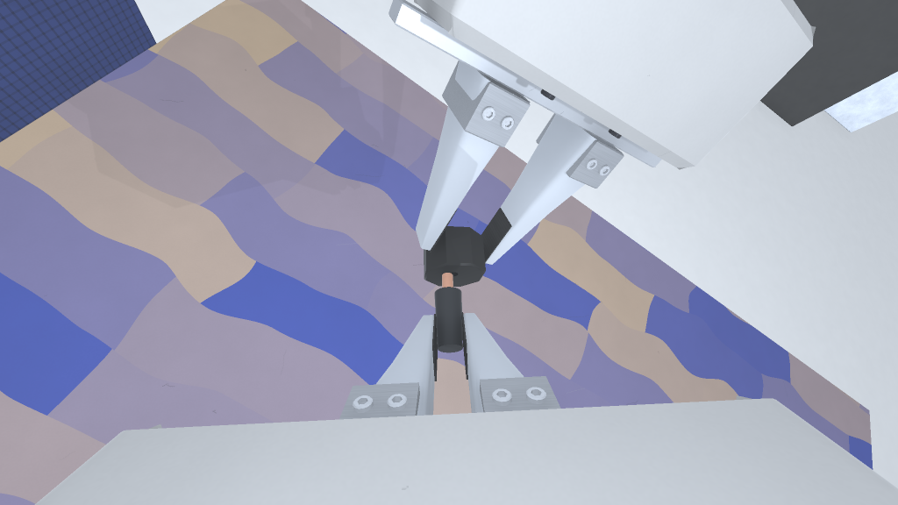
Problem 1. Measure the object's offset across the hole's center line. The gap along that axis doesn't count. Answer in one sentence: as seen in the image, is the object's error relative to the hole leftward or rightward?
Its error is leftward.
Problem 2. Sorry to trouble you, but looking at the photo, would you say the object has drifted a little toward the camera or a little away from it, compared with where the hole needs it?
toward
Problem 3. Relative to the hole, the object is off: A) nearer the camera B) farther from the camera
A
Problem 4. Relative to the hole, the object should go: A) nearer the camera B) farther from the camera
B
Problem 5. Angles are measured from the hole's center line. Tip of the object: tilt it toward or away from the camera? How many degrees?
Toward, 8°
